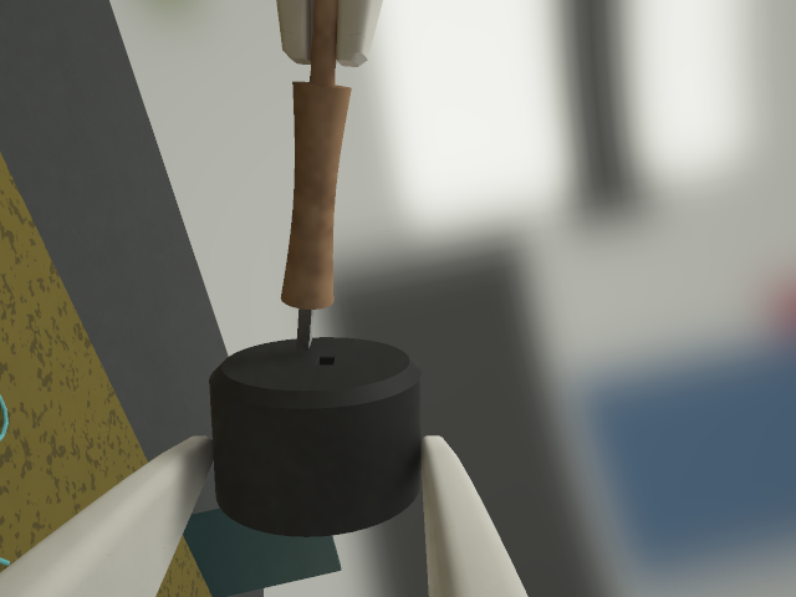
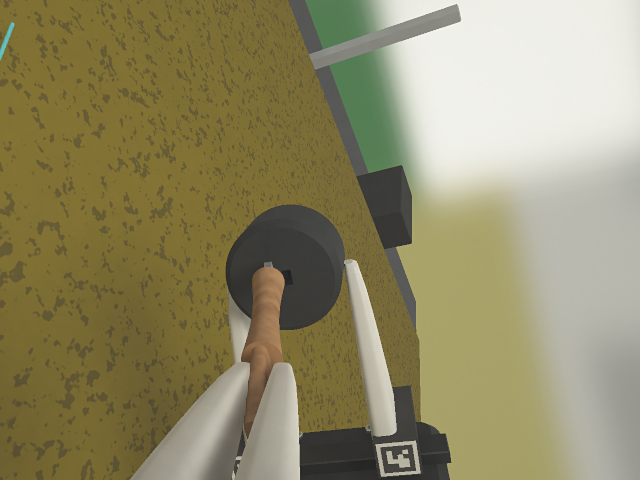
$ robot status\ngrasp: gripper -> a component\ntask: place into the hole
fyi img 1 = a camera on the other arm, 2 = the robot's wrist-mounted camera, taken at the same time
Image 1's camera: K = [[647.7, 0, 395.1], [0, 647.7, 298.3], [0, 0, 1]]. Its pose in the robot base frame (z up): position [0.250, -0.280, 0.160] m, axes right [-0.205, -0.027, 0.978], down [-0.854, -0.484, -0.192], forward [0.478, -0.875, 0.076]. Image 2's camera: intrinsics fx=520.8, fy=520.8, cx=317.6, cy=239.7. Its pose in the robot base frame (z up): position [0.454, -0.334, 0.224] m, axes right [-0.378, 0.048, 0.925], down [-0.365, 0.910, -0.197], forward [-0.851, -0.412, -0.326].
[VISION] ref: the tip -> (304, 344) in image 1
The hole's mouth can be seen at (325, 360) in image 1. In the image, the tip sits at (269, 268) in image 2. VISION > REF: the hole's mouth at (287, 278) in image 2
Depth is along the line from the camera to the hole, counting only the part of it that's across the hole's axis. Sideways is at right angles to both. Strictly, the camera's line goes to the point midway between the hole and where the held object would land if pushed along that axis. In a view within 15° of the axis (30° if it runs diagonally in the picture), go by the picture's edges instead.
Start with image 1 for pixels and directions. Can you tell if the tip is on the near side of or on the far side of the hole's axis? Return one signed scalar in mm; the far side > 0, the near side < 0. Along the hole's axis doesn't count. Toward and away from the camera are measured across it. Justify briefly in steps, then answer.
Image 1: tip at (304, 344), hole at (325, 360)
Image 2: tip at (269, 268), hole at (287, 278)
Let g be the gap along the axis, d the offset away from image 1's camera, and s the offset to the right in image 1
s ≈ -4.1 mm
In image 1 it looks 3.2 mm out along the axis: 0.96 g + 0.28 d = 3.2
In image 2 it looks -0.8 mm out along the axis: 0.37 g - 0.71 d - 0.6 s = -0.8
Solving: g = 1.7 mm, d = 5.5 mm
Final answer: 5.5

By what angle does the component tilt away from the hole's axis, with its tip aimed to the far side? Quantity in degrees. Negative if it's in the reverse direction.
10

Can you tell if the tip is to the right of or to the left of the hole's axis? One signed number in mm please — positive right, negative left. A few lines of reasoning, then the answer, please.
Tip at (304, 344), hole at (325, 360)
Gap along the axis ≈ 1.8 mm
Pushed straight in, it lands at (304, 353)
Its miss has a component of 21.2 px left
Scale that way ≈ 5.11 px/mm
Offset = 21.2 / 5.11 = 4.1 mm
Final answer: -4.1

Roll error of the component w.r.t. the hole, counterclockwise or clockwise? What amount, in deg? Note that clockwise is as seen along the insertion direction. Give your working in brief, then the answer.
Across its tip, its midline runs from (298, 344) to (310, 345)
Matched to the hole, that would run from (298, 344) to (310, 345)
So it's rolled about 0°
Final answer: 0°

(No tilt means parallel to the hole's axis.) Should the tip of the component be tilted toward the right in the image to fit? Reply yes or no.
yes

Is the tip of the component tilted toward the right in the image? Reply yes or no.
no

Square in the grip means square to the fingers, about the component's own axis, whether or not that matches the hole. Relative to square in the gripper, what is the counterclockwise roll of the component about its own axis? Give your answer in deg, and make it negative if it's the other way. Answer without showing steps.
10
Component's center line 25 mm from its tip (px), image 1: (312, 223)
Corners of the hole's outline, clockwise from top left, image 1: (319, 356), (334, 356), (332, 364), (316, 364)
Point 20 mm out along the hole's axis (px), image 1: (323, 257)
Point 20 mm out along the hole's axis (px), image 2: (277, 301)
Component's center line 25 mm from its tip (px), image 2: (266, 307)
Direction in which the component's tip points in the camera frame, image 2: [-0.05, -0.41, 0.91]
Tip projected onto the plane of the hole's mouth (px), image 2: (270, 266)

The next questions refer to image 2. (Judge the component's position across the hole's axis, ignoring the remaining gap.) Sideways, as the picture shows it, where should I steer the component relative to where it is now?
Further right

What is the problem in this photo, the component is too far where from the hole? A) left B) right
A
